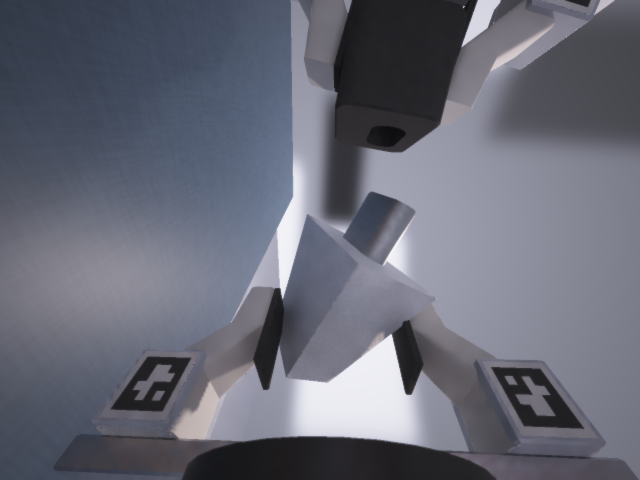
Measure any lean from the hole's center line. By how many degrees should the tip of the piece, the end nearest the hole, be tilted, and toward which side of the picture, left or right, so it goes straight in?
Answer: 18° to the left

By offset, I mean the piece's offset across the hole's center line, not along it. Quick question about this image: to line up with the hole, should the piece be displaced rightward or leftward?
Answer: It should be displaced leftward.

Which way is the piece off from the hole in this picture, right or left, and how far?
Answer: Right, 7 mm
